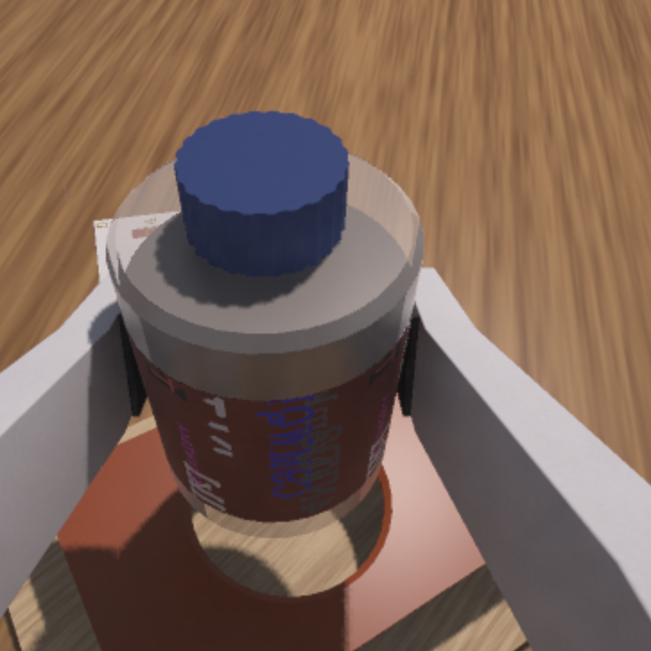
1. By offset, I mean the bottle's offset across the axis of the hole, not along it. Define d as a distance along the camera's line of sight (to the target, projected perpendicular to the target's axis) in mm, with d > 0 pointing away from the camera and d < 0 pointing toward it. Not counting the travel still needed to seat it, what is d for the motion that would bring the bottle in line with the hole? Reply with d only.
1

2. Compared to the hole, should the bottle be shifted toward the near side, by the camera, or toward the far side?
Toward the far side, 1 mm.

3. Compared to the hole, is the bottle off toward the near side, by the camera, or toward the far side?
Toward the near side, 1 mm.

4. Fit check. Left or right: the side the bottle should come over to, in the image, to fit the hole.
Right

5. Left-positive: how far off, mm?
5 mm

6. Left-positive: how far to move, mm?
-5 mm

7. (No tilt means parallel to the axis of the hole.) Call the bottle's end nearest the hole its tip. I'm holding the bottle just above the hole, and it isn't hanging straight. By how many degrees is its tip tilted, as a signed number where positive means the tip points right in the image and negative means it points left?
4°

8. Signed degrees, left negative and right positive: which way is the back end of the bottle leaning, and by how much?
-4°

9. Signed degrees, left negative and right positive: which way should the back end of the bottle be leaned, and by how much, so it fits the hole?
+4°
